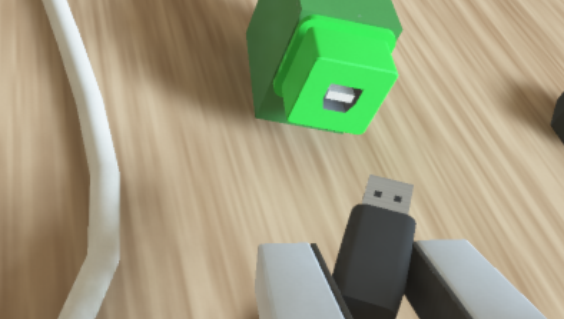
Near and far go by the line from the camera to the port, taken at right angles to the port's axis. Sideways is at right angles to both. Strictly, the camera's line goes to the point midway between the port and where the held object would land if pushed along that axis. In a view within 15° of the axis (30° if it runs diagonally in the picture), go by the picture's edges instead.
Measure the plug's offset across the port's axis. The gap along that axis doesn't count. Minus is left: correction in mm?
-4 mm
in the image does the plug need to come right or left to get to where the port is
left
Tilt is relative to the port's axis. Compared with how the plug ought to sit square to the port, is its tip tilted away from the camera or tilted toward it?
Away from the camera
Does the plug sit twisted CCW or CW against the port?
It sits twisted 12° CCW.
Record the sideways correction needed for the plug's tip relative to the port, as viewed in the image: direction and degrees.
Left, 16°
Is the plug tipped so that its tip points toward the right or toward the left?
Its tip points toward the right.
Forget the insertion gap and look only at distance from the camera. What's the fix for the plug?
Move it away from the camera.
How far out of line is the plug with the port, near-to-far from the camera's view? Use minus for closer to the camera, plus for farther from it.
-7 mm
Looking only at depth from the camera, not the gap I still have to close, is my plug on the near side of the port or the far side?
It's on the near side.
